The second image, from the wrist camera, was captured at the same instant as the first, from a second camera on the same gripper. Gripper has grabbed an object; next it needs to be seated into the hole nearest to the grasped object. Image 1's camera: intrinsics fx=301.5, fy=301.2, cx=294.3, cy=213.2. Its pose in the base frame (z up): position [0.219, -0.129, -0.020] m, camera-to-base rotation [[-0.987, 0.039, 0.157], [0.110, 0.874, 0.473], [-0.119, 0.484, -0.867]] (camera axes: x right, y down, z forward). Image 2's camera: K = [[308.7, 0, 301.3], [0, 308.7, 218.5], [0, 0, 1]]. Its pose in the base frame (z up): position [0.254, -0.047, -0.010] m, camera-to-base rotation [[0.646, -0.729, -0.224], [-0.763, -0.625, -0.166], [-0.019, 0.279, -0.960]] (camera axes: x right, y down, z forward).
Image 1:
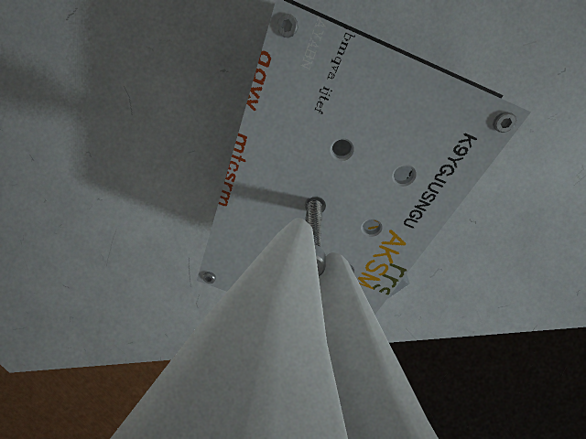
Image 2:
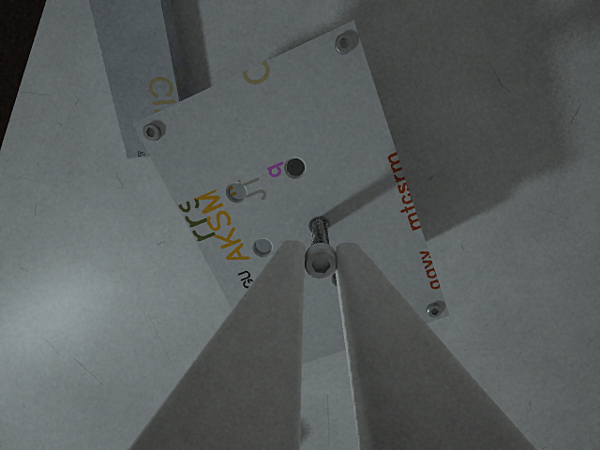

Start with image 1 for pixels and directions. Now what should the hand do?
It's lined up and straight, so guide it straight in.
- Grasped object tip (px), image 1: [314, 206]
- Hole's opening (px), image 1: [315, 205]
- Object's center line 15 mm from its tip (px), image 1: [312, 226]
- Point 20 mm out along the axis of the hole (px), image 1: [311, 233]
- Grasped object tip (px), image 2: [319, 225]
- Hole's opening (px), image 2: [319, 225]
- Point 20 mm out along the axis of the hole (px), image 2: [321, 244]
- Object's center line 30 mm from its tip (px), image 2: [320, 255]
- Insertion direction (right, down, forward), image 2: [0.02, -0.28, 0.96]
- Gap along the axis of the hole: 0 mm
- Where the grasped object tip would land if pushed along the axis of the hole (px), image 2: [319, 225]
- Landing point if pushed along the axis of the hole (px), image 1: [314, 206]

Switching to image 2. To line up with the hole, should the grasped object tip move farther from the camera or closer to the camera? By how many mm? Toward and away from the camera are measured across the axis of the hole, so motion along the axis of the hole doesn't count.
0 mm

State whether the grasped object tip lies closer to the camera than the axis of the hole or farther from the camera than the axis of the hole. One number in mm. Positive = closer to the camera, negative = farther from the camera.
0
